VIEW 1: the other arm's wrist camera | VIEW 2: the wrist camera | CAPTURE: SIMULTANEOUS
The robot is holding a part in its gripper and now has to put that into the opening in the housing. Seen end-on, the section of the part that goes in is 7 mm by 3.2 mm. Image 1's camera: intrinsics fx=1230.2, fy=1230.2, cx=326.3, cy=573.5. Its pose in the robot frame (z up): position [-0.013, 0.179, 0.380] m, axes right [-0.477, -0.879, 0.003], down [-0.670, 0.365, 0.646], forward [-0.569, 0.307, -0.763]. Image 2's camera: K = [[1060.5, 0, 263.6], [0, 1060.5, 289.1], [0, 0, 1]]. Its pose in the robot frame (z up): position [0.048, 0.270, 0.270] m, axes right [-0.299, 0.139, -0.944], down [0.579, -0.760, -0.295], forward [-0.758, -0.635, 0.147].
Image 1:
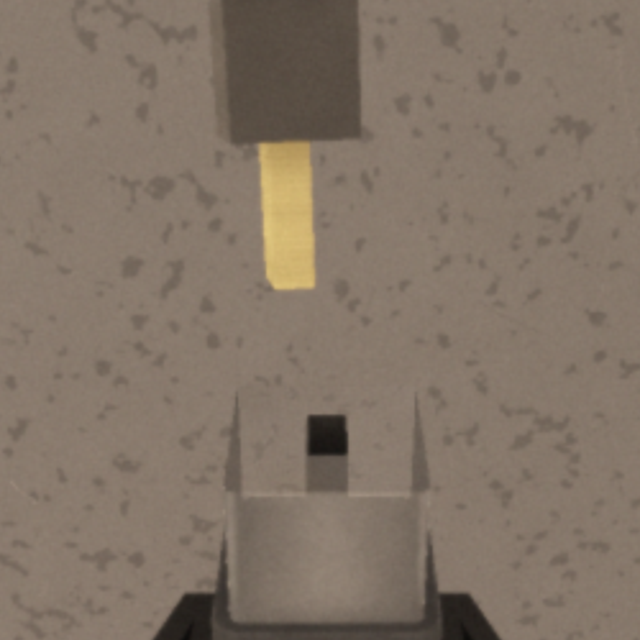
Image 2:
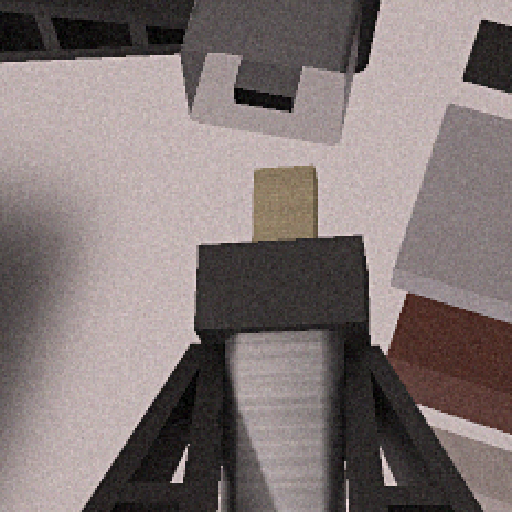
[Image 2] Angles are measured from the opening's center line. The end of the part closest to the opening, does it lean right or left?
It leans left.

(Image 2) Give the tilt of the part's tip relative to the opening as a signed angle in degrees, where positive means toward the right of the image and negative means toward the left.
-11°

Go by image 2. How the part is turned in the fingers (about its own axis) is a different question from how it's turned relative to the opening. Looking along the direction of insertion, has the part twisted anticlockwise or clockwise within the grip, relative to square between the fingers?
anticlockwise

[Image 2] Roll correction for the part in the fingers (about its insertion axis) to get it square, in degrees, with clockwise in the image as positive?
8°

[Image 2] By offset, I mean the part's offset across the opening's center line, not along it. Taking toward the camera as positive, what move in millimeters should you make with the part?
-4 mm

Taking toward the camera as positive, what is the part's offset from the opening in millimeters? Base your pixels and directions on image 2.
4 mm

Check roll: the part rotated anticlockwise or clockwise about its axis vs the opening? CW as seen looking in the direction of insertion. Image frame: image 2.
anticlockwise

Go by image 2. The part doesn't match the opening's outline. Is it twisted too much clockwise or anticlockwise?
anticlockwise

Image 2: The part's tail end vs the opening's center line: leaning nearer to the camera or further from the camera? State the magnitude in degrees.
nearer, 3°

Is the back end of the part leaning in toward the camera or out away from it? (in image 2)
toward

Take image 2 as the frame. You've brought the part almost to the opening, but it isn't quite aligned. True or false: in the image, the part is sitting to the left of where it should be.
False

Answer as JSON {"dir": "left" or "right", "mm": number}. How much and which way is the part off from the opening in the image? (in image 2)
{"dir": "right", "mm": 5}
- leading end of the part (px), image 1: [290, 282]
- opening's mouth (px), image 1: [326, 434]
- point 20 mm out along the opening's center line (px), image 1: [326, 186]
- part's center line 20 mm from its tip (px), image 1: [277, 7]
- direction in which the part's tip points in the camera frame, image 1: [0.03, 0.93, 0.37]
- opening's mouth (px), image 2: [263, 100]
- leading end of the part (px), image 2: [286, 173]
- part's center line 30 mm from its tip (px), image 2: [284, 425]
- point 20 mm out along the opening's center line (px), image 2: [226, 246]
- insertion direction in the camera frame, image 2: [0.21, -0.90, 0.38]
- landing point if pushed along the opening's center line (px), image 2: [304, 93]
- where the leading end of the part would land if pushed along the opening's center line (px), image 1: [292, 407]
